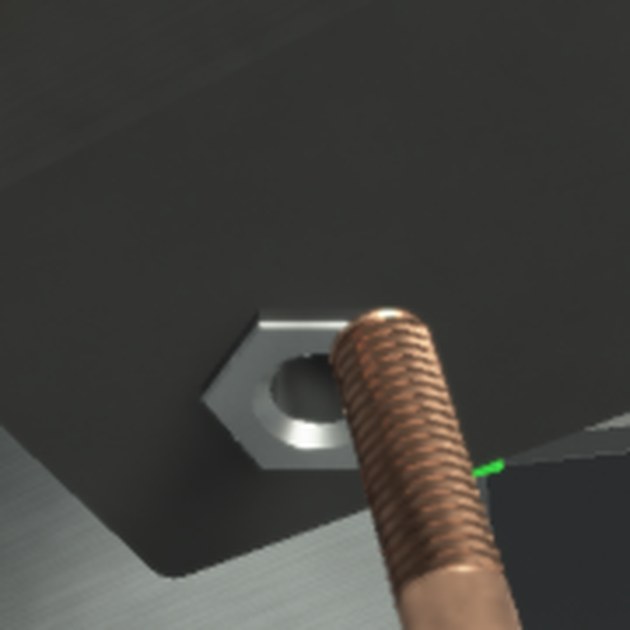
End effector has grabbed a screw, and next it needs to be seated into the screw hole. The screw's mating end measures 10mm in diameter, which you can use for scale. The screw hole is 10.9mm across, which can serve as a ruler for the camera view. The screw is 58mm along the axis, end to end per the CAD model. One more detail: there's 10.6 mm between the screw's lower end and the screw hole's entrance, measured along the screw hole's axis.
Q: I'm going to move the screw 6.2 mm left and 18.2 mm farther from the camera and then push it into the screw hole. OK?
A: No. Tilt the screw's rear end 9.6° left and 3.1° closer to the camera, pivoting on its leading end. Then make that move, and slide it straight in.
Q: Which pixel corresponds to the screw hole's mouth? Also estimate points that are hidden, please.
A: (319, 402)
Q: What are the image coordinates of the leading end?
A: (379, 344)
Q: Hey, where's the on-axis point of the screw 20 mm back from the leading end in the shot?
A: (425, 506)
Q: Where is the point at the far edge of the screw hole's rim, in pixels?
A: (322, 436)
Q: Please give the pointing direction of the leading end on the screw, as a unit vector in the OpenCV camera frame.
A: [-0.19, -0.82, 0.54]
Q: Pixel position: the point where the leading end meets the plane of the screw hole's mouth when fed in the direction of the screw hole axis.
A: (374, 270)
